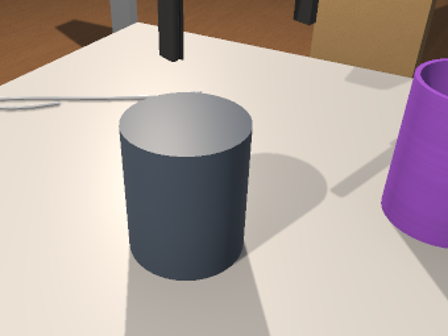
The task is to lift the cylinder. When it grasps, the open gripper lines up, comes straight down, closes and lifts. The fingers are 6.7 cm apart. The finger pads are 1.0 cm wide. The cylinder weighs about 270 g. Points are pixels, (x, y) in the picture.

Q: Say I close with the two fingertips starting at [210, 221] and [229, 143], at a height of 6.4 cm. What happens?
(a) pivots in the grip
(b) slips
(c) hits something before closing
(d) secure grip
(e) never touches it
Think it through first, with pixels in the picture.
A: Way in: a finger hits the cylinder at [222, 115].
Answer: c
